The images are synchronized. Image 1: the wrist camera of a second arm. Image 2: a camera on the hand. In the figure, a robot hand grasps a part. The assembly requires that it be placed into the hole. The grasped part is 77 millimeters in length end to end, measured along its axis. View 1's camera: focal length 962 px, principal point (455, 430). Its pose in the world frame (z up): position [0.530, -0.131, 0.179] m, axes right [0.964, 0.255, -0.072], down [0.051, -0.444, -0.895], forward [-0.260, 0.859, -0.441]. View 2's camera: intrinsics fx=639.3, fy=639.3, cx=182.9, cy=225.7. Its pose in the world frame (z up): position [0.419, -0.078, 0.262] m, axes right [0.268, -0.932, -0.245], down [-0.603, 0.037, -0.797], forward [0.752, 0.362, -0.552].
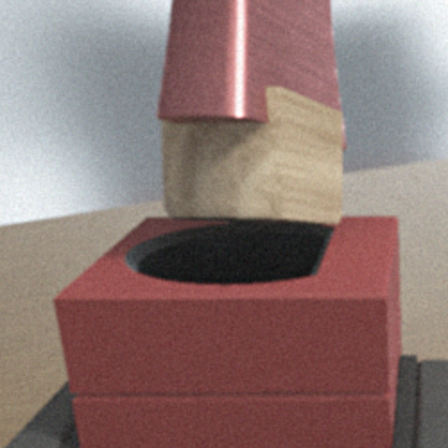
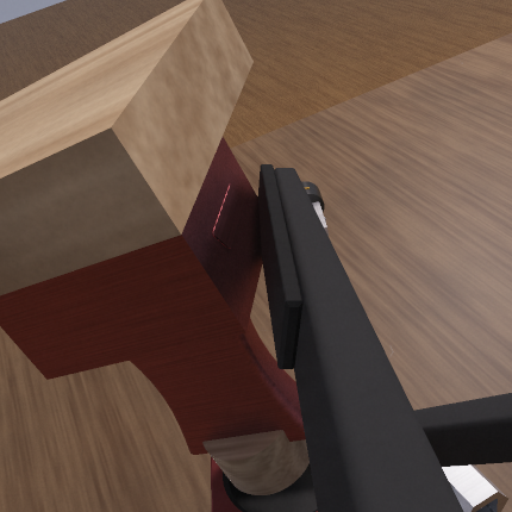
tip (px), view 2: (271, 454)
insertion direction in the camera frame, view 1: [0.00, 0.90, 0.44]
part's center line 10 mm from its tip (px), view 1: (262, 110)
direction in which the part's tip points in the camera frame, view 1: [-0.02, 0.98, 0.18]
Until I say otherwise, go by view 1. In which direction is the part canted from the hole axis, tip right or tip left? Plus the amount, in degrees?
4° left
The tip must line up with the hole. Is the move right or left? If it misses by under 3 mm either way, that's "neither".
neither
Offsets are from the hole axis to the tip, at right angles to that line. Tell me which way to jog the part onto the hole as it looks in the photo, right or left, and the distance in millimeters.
Left, 1.6 millimeters
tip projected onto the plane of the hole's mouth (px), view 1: (266, 246)
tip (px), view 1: (263, 220)
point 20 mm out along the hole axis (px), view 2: (260, 392)
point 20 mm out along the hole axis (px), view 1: (227, 19)
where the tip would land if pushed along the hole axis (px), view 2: (273, 462)
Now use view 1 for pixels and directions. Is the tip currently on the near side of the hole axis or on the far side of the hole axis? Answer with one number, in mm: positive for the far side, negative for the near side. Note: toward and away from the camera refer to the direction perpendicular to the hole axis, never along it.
1.0
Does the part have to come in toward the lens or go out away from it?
in
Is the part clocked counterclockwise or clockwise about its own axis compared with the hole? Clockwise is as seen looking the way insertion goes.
clockwise
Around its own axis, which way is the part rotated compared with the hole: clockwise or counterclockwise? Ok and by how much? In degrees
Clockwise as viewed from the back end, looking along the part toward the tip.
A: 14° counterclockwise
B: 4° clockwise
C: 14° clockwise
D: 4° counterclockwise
C
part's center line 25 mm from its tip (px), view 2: (207, 364)
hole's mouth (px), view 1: (249, 249)
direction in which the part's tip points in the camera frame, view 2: [0.50, 0.76, 0.41]
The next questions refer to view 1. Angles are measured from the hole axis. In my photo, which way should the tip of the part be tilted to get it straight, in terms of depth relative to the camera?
Away from the camera
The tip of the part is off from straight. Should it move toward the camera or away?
away
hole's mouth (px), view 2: (280, 467)
